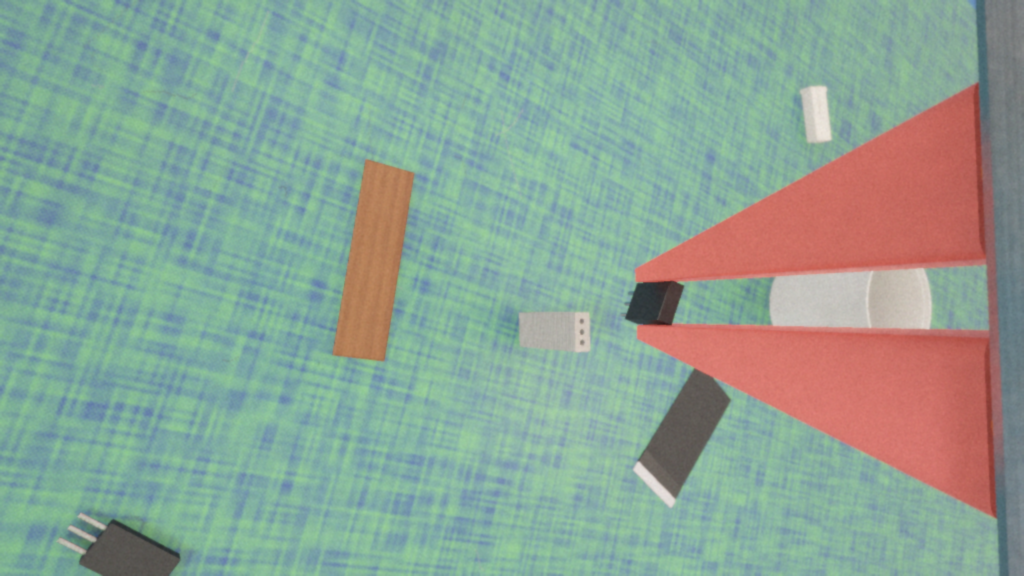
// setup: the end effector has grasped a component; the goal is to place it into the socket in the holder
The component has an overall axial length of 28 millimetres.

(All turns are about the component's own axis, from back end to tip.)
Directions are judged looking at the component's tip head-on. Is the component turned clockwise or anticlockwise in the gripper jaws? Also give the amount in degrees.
22.0 degrees anticlockwise
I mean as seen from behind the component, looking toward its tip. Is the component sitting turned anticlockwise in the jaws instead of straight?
No
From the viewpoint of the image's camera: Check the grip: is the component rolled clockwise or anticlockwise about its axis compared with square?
Clockwise
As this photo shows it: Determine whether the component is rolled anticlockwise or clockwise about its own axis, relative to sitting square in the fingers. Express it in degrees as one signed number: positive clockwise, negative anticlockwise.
22.0
